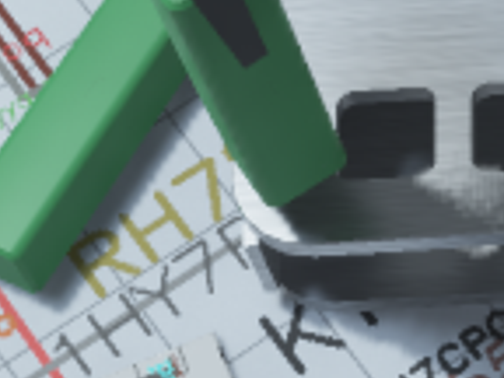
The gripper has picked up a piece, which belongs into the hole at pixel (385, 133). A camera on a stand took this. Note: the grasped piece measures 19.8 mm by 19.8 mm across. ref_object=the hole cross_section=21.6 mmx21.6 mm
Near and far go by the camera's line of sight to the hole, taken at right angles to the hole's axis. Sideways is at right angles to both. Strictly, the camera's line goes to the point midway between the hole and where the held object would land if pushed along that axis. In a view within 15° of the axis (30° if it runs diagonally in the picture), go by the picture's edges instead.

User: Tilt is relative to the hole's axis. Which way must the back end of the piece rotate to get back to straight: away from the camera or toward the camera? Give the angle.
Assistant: Away from the camera, 2°

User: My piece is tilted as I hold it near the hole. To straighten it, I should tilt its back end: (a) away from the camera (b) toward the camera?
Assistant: a

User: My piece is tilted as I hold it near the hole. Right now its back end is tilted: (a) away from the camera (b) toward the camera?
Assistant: b

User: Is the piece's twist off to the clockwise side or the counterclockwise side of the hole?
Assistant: counterclockwise

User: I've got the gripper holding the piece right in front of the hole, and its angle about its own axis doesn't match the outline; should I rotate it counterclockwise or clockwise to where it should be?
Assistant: Rotate it 32° clockwise.

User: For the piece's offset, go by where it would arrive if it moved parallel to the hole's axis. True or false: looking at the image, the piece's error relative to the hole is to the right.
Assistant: False

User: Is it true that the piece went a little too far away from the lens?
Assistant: No
